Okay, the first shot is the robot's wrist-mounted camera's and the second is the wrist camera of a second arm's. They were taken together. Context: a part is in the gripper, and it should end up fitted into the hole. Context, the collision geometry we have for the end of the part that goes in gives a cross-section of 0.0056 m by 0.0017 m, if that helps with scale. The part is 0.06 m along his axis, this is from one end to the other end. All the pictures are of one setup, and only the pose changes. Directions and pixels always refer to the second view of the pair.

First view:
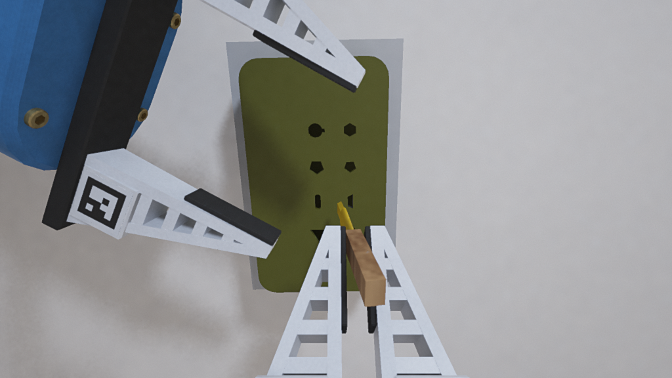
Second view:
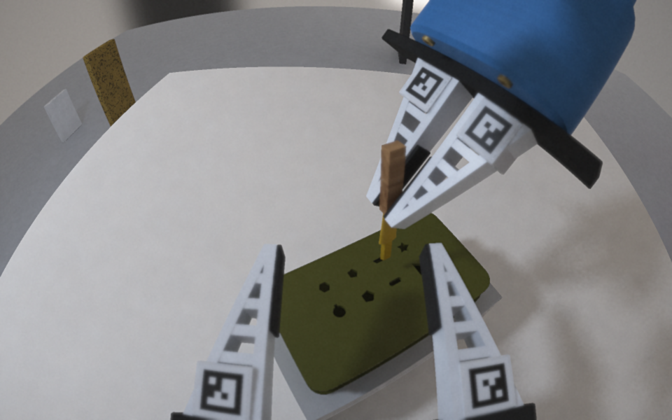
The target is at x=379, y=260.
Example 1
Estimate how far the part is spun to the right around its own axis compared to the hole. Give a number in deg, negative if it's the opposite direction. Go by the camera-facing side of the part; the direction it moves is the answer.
-1
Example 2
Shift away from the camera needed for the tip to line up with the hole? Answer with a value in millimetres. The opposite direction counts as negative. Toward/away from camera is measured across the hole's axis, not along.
4.1
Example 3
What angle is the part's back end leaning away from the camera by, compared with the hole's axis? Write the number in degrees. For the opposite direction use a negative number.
5
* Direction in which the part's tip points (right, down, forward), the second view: [0.06, 0.74, 0.67]

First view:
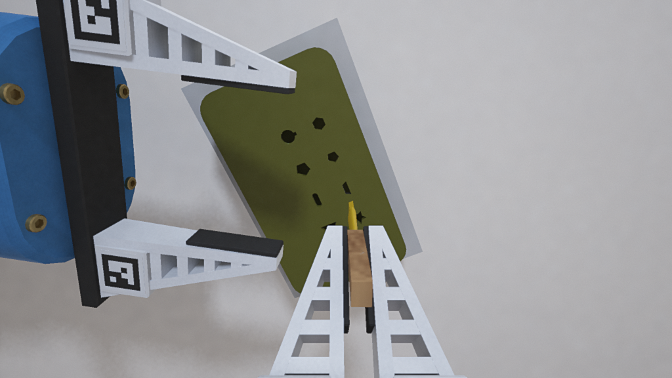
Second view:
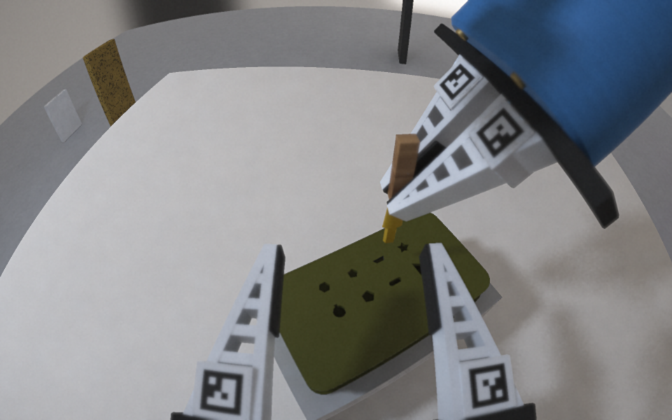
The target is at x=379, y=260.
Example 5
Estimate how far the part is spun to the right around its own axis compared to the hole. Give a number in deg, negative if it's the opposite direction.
-22
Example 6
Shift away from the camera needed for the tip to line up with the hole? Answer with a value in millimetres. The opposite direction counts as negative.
-2.3
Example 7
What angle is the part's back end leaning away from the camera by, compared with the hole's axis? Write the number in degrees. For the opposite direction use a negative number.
-2
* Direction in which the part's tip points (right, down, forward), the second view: [0.02, 0.64, 0.77]

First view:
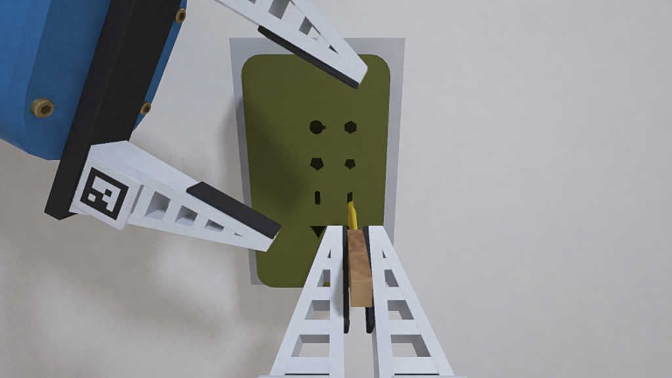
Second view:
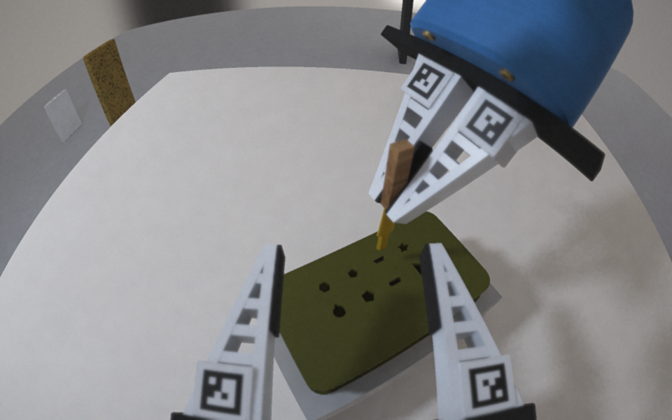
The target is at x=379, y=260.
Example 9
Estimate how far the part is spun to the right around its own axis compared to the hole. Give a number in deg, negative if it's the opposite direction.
0
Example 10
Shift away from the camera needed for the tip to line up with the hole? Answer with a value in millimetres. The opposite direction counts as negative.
0.0
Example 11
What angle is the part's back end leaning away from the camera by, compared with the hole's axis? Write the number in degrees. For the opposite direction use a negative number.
0
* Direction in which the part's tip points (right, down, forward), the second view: [0.00, 0.66, 0.75]
